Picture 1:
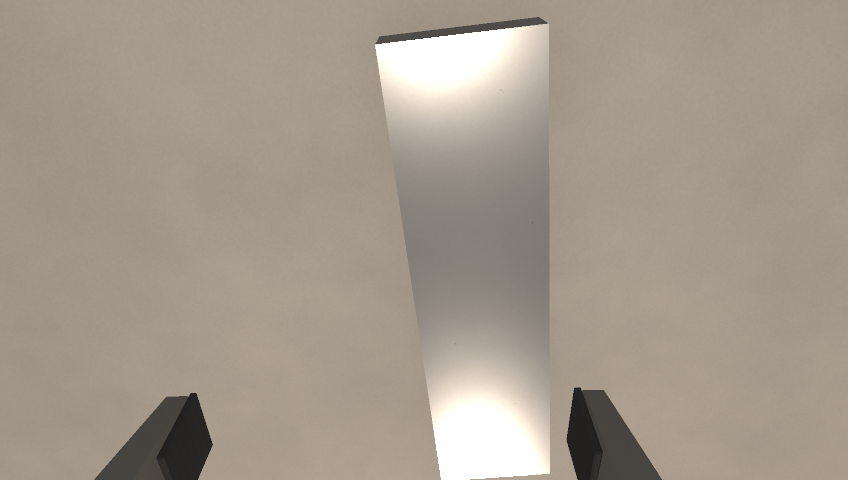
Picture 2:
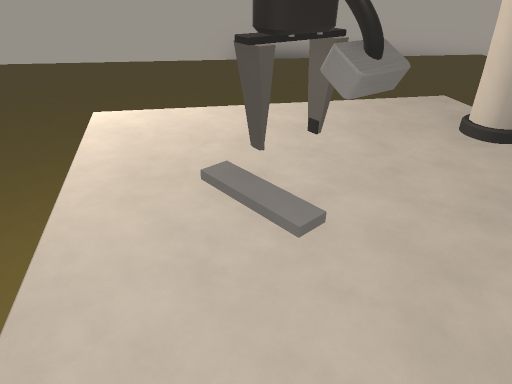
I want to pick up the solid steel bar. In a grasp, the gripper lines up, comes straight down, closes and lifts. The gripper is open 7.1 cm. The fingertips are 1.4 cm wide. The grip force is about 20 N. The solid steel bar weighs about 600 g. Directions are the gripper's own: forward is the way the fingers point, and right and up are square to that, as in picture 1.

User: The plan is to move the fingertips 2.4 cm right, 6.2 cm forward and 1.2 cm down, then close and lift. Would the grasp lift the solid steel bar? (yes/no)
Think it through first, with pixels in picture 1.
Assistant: Open fingertips: [366, 289] and [598, 285]
Their height above the table: 0.6 cm
Way in: clear.
The fingers overlap it by 0.7 cm from their tips.
Width at the pads: 4.0 cm
Once gripped, the pads press on it about 5° from head-on.
Weight: about 600 g
Center of mass: [480, 295], 0.3 cm horizontally from the middle of where it's gripped
The pads can hold that.
Answer: yes

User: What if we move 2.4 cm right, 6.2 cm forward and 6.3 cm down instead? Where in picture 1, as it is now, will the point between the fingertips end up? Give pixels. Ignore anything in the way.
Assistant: [477, 407]

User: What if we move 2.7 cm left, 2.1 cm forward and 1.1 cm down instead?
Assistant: [282, 382]

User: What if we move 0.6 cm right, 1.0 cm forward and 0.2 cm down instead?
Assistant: [416, 388]

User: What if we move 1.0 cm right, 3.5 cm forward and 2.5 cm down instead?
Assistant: [438, 383]

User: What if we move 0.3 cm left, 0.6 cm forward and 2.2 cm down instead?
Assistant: [382, 465]
